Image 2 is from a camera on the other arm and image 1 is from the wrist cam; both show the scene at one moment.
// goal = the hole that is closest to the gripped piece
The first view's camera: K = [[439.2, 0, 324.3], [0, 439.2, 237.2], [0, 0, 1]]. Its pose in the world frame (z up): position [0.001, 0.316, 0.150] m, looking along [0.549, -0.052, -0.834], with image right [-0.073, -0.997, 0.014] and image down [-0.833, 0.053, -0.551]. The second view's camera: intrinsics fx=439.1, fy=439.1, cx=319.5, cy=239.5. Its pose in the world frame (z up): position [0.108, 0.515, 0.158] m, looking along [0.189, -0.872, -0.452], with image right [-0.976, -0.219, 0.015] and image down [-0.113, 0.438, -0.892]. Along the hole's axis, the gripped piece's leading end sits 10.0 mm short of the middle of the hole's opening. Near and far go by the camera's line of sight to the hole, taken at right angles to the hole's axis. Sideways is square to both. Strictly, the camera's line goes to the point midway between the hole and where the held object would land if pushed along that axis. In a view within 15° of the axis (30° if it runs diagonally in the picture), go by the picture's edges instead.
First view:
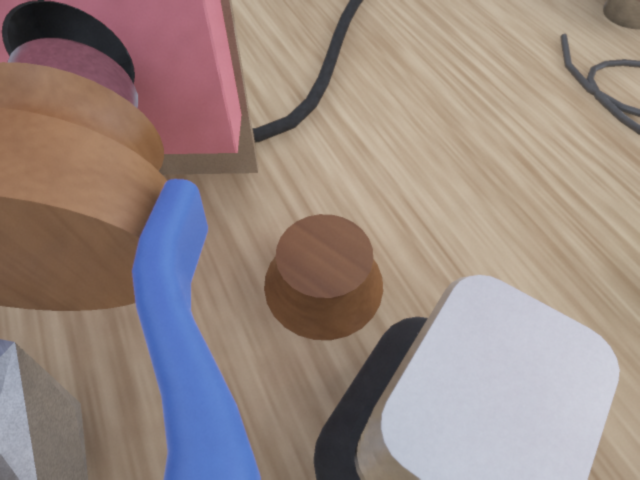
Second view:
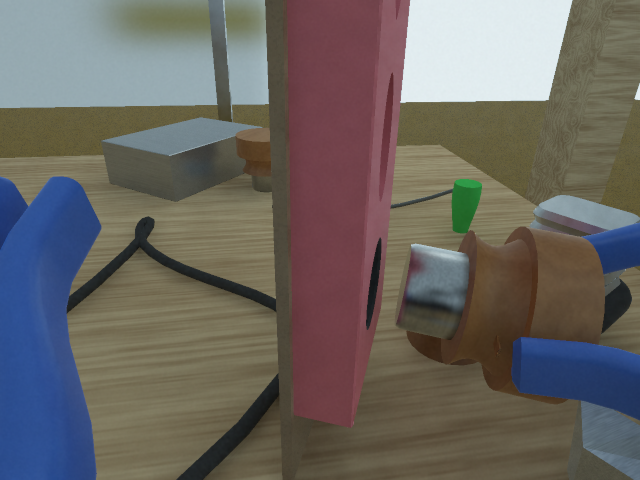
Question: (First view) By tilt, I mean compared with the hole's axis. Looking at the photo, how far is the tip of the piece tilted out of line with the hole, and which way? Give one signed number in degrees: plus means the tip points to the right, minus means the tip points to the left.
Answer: -5°
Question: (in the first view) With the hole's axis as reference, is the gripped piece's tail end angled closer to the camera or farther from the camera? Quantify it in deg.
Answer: farther, 3°
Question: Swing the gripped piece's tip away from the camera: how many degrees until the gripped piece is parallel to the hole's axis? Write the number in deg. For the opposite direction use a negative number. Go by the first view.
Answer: +3
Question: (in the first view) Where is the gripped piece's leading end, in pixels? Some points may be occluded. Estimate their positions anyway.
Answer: (77, 85)
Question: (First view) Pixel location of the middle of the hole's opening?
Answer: (71, 59)
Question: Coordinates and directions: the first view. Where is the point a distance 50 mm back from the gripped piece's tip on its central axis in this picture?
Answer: (35, 247)
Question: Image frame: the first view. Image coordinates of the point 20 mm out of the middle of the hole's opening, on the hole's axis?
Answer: (50, 106)
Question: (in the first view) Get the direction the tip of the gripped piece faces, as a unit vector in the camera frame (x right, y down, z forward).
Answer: [-0.07, -0.88, 0.47]
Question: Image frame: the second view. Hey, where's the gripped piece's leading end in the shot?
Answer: (402, 284)
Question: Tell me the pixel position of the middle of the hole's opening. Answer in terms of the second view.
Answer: (374, 283)
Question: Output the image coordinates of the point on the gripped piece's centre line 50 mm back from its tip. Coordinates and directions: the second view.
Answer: (545, 315)
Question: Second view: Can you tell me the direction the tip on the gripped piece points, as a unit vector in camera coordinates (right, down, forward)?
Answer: [-0.97, -0.20, 0.14]
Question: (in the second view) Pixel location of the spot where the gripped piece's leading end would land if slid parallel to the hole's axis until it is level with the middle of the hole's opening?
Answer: (375, 280)
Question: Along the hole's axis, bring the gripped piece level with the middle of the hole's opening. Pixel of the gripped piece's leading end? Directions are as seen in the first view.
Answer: (86, 62)
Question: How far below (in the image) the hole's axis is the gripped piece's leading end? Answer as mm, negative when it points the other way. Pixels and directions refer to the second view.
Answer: -1.0
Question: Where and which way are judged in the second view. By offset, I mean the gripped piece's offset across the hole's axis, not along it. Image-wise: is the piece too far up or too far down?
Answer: Too far up
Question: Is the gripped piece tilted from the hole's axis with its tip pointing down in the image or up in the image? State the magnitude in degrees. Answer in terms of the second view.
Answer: up, 4°
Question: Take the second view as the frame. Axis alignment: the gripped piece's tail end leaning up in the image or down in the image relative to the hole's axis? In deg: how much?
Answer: down, 4°
